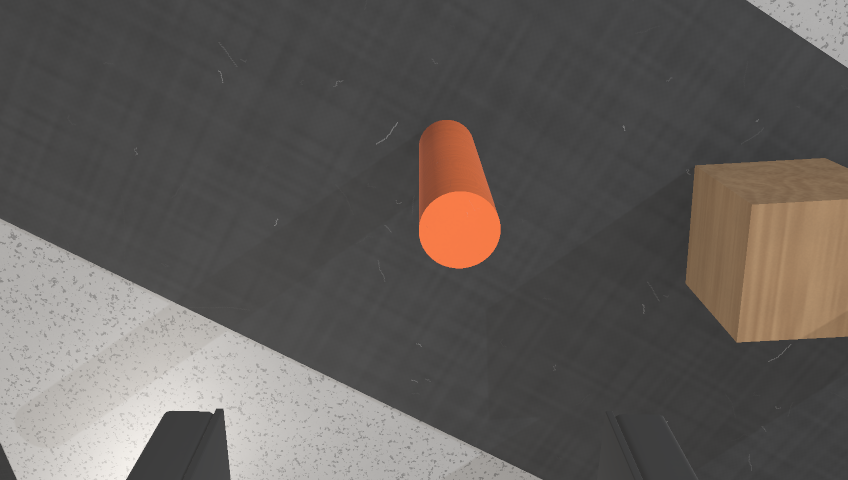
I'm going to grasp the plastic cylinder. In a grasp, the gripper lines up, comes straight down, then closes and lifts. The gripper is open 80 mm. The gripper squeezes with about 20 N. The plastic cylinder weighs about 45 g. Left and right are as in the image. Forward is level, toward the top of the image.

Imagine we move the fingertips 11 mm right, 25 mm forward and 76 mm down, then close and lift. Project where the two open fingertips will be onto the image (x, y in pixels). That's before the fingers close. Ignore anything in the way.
[320, 226] and [583, 228]

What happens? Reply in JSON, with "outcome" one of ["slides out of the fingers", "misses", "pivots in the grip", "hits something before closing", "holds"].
{"outcome": "holds"}
